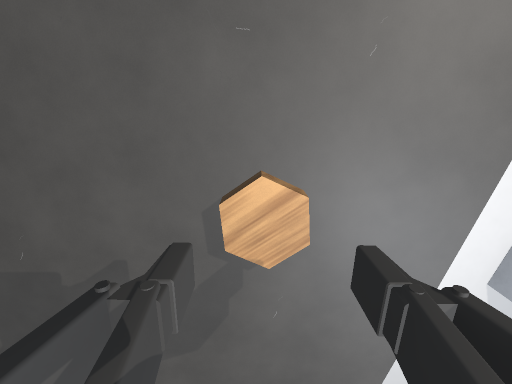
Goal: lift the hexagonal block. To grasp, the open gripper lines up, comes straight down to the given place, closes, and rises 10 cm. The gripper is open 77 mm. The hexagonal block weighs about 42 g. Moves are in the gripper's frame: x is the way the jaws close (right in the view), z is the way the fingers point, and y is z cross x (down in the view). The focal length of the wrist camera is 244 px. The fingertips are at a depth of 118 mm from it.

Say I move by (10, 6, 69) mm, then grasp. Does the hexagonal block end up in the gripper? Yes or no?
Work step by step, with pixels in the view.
Open fingertips: (228, 220) and (329, 222)
Their height above the table: 12 mm
Way in: a finger hits the hexagonal block at (226, 238).
Answer: No
